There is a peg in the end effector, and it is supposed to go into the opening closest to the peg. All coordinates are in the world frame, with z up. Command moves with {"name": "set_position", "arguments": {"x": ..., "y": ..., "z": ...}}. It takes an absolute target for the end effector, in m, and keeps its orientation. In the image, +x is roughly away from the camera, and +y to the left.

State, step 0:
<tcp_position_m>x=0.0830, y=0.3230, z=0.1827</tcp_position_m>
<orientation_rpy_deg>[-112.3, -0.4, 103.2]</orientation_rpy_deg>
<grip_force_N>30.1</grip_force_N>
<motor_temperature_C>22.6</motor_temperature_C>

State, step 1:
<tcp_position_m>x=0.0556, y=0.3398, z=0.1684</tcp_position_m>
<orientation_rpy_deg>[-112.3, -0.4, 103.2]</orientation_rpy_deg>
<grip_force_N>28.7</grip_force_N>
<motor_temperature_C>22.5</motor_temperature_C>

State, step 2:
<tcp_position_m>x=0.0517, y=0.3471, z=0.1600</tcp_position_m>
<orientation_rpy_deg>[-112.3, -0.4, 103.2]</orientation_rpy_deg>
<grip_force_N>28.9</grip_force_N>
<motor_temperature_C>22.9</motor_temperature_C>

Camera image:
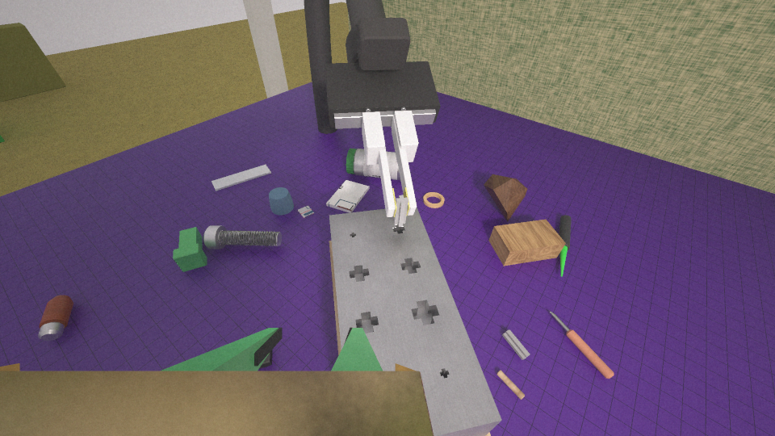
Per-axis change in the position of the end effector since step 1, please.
x=-0.0039, y=0.0073, z=-0.0084
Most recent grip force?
28.9 N
